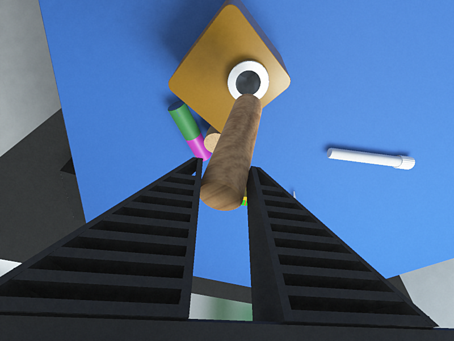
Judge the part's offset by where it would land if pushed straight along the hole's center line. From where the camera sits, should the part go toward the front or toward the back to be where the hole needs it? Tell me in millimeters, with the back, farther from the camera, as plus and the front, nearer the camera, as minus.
-2.1 mm
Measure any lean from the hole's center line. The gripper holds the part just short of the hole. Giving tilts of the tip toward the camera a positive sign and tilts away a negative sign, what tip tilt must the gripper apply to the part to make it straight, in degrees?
+2°
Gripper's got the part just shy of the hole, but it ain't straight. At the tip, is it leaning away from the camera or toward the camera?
Away
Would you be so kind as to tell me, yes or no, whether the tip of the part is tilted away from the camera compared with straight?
Yes
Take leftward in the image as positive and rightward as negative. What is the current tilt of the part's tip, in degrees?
-9°
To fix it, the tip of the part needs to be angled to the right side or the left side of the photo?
It needs to be angled to the left side.
